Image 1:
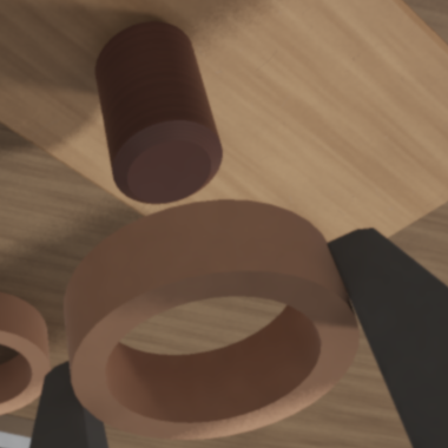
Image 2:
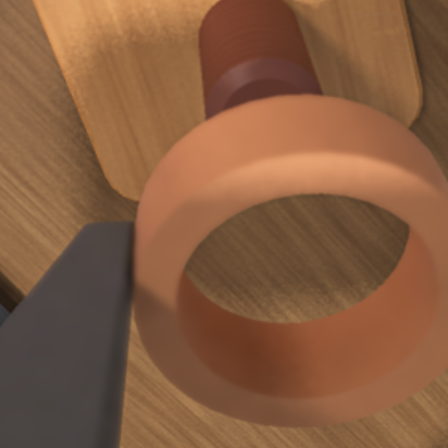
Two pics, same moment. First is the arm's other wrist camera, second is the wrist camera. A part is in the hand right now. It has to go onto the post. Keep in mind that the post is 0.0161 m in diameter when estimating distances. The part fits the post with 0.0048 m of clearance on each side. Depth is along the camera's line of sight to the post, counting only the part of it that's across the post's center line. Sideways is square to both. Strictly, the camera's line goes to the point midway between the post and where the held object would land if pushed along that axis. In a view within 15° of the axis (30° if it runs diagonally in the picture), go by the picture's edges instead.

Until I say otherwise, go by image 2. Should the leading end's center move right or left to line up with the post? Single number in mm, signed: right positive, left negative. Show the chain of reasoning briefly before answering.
Leading end at (291, 232), post at (266, 119)
Gap along the axis ≈ 24.9 mm
Pushed straight on, it lands at (267, 123)
Its miss has a component of 0.2 px right
Scale that way ≈ 7.59 px/mm
Offset = 0.2 / 7.59 = 0.0 mm
So: 0.0
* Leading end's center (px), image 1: (193, 294)
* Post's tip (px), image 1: (168, 173)
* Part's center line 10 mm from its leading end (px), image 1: (207, 354)
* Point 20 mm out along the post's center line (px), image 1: (191, 270)
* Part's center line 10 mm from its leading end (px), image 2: (303, 291)
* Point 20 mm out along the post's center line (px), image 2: (284, 202)
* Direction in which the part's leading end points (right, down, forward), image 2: [0.03, -0.48, 0.88]
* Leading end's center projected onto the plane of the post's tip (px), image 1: (165, 170)
